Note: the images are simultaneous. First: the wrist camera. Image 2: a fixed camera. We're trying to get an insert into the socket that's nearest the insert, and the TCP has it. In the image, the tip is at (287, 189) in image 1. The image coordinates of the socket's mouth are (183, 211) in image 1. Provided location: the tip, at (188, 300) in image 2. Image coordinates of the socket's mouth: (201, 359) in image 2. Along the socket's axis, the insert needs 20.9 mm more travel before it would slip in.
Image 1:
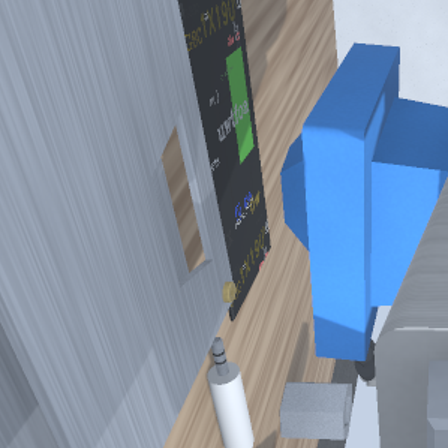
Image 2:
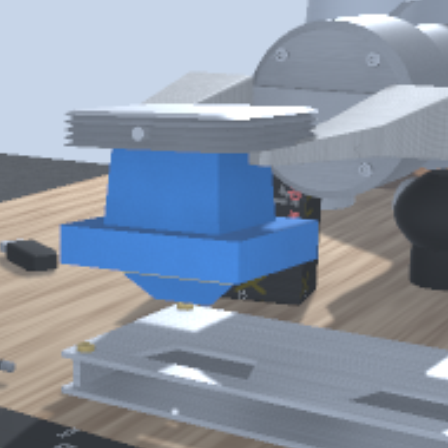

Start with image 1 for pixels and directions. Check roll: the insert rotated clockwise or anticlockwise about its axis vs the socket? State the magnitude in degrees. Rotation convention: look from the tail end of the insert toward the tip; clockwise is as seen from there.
0°
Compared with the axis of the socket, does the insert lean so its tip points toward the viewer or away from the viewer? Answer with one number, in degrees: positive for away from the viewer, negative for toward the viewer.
1
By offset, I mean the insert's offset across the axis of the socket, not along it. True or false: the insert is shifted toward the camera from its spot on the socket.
False
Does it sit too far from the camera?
Yes.
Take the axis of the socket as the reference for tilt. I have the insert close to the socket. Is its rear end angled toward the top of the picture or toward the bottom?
Bottom
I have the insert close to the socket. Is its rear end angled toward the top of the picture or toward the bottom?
Bottom
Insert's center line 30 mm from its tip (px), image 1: (412, 201)
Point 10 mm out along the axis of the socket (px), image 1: (228, 213)
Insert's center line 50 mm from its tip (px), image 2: (191, 128)
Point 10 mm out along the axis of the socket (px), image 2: (202, 327)
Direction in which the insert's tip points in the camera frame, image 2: [0.01, 0.98, 0.19]
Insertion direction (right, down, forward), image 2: [0.00, 0.97, 0.25]
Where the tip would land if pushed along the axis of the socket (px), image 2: (186, 367)
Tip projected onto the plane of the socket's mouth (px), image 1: (199, 186)
